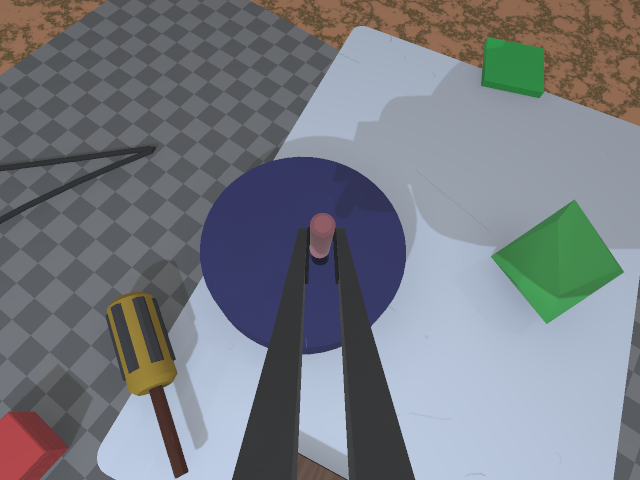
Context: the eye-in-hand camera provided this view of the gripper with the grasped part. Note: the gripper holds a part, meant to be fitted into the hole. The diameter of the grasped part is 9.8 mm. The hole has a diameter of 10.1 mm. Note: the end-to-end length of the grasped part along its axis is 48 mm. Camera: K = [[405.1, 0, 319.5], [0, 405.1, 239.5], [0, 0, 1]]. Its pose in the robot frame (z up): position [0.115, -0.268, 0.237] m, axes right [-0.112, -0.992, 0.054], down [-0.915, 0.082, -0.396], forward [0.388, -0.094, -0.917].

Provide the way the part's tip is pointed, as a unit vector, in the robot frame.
[0.18, -0.05, -0.98]
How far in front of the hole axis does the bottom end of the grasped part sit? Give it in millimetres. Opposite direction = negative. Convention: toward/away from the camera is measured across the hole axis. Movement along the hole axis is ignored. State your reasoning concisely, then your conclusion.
Tip at (319, 249), hole at (320, 256)
Gap along the axis ≈ 26.0 mm
Pushed straight in, it lands at (317, 266)
Its miss has a component of 10.1 px toward the viewer
Scale that way ≈ 1.69 px/mm
Offset = 10.1 / 1.69 = 6.0 mm
=> 6.0
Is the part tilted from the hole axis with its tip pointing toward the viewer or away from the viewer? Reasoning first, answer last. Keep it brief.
If it were straight, the part would be seen about 22° from end-on
It's seen about 12° from end-on
Its tail end leans 22 - 12 = 10° toward the viewer, so its tip points away from the viewer
=> away
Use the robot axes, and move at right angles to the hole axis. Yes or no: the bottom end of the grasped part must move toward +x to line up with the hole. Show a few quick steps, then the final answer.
Move to the right ≈ 0.9 mm, along [-0.25, -0.97, 0.00]
Move away from the viewer ≈ 6.0 mm, along [0.97, -0.25, 0.00]
x: 0.9 × -0.25 + 6.0 × 0.97 = 5.6 mm
=> yes
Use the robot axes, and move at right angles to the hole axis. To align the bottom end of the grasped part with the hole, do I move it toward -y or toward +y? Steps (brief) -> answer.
Move to the right ≈ 0.9 mm, along [-0.25, -0.97, 0.00]
Move away from the viewer ≈ 6.0 mm, along [0.97, -0.25, 0.00]
y: 0.9 × -0.97 + 6.0 × -0.25 = -2.4 mm
=> -y
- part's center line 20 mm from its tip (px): (320, 240)
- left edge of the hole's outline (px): (311, 255)
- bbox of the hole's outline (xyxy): [311, 248, 329, 265]
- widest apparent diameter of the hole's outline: 18 px
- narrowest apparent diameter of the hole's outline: 17 px
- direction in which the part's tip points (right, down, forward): [-0.03, 0.22, 0.98]
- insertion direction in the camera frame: [-0.05, 0.40, 0.92]
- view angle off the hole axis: 21 degrees
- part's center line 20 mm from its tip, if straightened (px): (321, 232)
